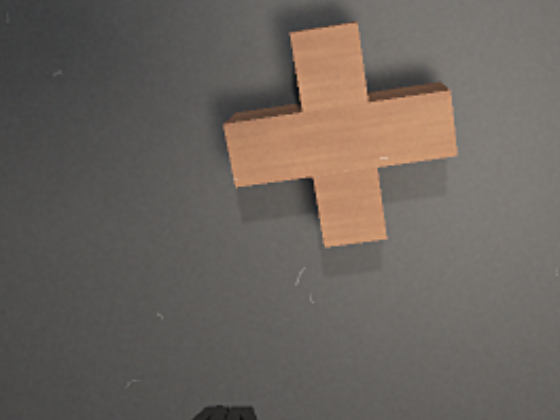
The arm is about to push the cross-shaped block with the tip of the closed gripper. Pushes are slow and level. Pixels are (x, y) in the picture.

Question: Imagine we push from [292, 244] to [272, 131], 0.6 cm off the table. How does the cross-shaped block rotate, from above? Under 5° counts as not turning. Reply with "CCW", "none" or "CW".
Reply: CW
